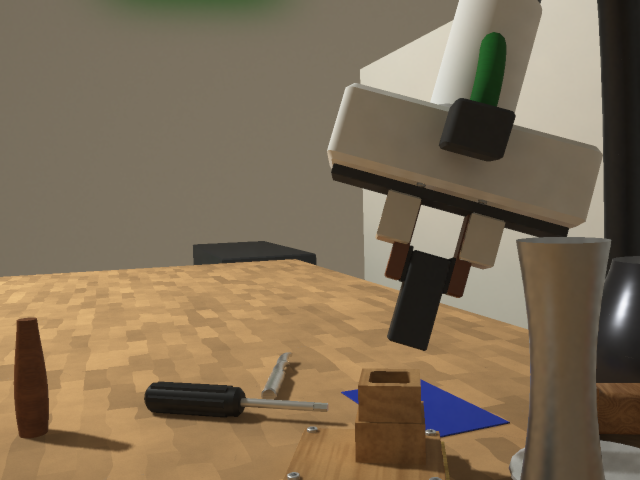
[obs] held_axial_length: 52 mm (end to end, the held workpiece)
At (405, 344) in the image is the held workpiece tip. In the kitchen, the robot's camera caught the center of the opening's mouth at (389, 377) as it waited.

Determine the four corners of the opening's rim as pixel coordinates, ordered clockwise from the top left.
(370, 371), (410, 371), (410, 383), (368, 382)

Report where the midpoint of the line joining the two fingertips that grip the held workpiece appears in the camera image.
(421, 287)

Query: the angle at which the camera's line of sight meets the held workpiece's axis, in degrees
87°

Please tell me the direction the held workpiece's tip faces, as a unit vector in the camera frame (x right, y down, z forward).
[-0.28, 0.96, -0.07]

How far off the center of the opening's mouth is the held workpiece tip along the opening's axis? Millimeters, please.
19 mm

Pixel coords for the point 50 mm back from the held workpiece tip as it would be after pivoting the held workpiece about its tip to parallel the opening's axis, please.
(404, 256)

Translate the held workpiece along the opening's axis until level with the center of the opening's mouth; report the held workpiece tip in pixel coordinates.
(406, 377)

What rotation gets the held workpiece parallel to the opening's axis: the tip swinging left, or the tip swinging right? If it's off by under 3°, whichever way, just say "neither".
Right

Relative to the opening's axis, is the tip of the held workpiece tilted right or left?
Left

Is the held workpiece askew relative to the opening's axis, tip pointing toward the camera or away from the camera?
Toward

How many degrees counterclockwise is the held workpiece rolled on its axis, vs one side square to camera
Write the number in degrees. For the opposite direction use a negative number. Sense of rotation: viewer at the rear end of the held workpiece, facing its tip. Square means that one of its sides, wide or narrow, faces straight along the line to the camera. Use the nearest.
6

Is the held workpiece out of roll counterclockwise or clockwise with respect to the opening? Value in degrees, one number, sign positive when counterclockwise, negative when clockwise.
3

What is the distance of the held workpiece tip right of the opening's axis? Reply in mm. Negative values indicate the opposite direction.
9

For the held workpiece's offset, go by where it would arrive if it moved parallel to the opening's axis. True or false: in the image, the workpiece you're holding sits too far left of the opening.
False
